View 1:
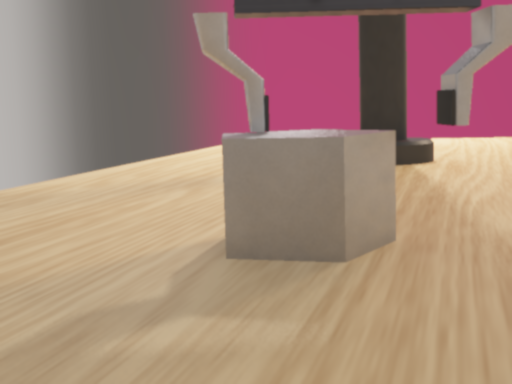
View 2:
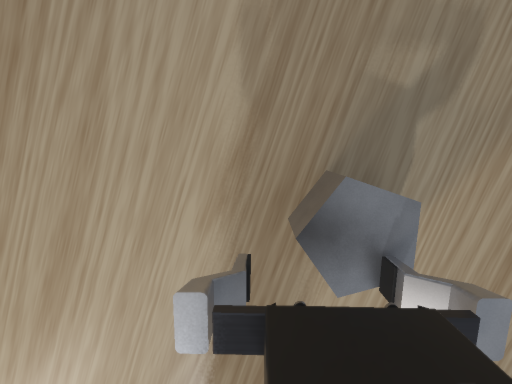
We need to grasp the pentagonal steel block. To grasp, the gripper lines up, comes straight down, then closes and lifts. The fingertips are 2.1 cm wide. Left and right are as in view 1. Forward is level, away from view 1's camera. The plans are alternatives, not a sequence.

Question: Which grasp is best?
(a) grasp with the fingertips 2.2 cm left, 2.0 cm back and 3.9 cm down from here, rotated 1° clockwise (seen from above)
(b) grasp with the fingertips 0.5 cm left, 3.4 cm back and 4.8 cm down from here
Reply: (a)

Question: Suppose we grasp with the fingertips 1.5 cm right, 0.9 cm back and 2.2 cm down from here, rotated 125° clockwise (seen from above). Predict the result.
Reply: A finger hits the pentagonal steel block on the way in.

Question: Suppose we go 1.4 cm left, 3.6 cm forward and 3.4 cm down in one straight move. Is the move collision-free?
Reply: No

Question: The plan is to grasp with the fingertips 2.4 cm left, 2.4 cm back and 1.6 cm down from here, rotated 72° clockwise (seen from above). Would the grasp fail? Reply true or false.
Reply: false

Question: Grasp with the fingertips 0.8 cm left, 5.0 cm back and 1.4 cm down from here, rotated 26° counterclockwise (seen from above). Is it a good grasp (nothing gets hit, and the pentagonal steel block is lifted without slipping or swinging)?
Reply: No

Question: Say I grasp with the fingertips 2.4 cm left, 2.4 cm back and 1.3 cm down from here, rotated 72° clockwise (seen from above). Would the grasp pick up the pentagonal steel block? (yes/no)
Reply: yes

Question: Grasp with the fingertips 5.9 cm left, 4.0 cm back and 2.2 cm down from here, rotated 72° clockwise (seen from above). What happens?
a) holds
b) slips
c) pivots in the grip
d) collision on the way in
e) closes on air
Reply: b

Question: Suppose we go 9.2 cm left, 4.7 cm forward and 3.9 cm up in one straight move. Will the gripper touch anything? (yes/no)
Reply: no

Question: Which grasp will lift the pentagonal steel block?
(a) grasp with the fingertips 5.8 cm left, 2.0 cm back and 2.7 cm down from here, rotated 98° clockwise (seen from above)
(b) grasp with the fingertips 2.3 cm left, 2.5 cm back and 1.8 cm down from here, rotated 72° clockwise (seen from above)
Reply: (b)

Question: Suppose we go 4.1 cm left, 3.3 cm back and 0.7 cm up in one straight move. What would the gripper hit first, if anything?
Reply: Nothing
